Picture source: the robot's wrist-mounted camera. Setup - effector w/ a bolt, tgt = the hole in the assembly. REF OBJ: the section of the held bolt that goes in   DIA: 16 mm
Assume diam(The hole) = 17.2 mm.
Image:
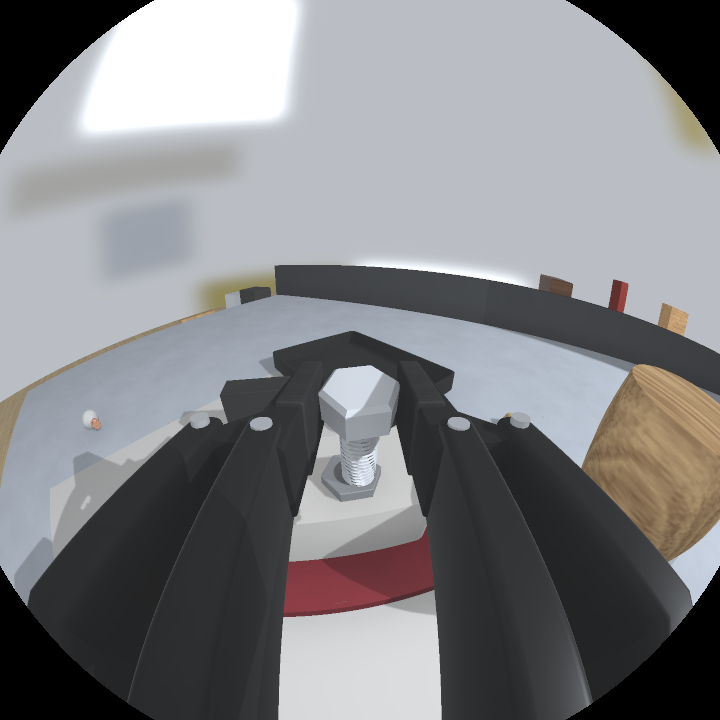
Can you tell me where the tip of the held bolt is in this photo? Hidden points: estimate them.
x=358, y=473

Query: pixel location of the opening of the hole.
x=351, y=471

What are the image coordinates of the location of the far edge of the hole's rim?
x=351, y=458

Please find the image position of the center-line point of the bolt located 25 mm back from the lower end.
x=359, y=440

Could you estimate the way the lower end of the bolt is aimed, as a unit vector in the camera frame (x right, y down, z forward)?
[-0.01, 0.84, 0.54]

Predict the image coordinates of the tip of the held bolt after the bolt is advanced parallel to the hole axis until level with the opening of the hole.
x=358, y=474

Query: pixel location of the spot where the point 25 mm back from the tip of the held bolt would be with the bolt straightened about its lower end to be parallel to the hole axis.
x=358, y=434

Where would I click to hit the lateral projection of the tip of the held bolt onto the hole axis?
x=351, y=469

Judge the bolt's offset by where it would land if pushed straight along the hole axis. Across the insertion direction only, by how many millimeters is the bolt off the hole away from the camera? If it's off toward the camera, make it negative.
-2.3 mm

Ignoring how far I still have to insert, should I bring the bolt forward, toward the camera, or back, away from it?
I should bring it back.

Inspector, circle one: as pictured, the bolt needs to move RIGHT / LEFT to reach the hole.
Left

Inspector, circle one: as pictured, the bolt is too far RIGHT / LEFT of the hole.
Right

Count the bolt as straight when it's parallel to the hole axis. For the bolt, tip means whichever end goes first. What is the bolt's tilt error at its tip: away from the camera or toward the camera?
The tip is off by 8° away from the camera.

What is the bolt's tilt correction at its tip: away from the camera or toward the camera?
The tip needs 8° toward the camera.
